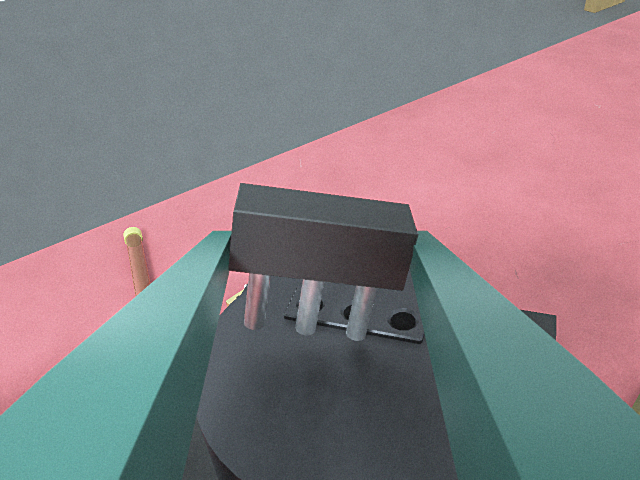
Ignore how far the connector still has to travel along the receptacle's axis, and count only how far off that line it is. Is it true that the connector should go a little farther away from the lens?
Yes
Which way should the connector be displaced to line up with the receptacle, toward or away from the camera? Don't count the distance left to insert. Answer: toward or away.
away
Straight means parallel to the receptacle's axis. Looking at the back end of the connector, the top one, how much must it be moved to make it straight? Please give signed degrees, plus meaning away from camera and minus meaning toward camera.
-7°
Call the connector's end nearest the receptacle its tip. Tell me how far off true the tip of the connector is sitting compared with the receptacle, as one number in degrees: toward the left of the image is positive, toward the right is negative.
13°
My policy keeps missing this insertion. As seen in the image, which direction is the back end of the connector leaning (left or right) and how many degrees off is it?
Right, 13 degrees
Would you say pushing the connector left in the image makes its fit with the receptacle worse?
Yes
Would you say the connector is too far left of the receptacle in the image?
Yes
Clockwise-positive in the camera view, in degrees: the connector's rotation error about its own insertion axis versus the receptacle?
-19°
